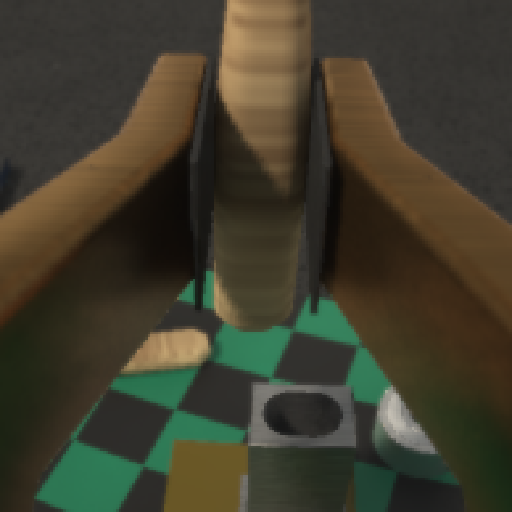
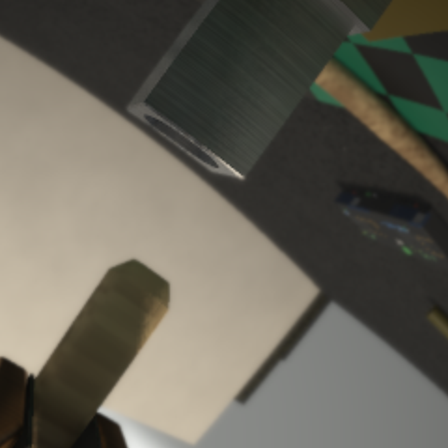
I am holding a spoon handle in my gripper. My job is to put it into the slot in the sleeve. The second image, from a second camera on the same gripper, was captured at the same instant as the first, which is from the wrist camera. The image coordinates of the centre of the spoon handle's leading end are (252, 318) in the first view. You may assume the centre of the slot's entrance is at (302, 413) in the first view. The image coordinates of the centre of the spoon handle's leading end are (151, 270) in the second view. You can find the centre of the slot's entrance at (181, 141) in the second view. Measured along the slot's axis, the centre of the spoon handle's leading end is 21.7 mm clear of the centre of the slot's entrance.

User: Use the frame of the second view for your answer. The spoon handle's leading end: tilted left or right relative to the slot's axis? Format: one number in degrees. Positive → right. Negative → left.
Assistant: -1

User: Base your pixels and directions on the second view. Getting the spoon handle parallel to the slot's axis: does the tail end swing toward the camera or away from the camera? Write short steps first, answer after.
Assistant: If it were straight, the spoon handle would be seen about 94° from end-on
It's seen about 86° from end-on
Its tail end leans 94 - 86 = 8° toward the camera, so its leading end points away from the camera
Final answer: Away

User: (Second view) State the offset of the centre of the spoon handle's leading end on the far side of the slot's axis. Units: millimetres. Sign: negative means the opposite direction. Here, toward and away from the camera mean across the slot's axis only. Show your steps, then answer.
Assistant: The second view: leading end at (151, 270), slot at (181, 141)
The first view: leading end at (252, 318), slot at (302, 413)
Let g be the gap along the axis, d the offset away from the second view's camera, and s the offset to the right in the second view
s ≈ 8.8 mm
In the second view it looks 22.2 mm out along the axis: 0.99 g + 0.15 d - 0.01 s = 22.2
In the first view it looks 15.4 mm out along the axis: 0.63 g + 0.73 d - 0.26 s = 15.4
Solving: g = 21.7 mm, d = 5.5 mm
Final answer: +5.5
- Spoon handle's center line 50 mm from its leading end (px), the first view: (265, 74)
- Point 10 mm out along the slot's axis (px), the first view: (306, 379)
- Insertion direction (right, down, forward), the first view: [-0.02, 0.86, 0.51]
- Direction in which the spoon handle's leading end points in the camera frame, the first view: [-0.04, 0.78, 0.63]
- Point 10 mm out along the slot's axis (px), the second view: (148, 188)
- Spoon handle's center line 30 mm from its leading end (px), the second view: (59, 404)
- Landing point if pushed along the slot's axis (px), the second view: (221, 175)
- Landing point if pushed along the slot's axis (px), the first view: (250, 399)

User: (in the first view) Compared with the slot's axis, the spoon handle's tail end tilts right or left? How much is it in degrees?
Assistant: Right, 1°

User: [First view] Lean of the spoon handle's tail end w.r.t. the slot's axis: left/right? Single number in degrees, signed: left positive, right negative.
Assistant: -1

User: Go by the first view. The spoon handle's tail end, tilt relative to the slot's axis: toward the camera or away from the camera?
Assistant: Toward

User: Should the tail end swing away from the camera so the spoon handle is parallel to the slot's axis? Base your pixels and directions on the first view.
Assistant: Yes
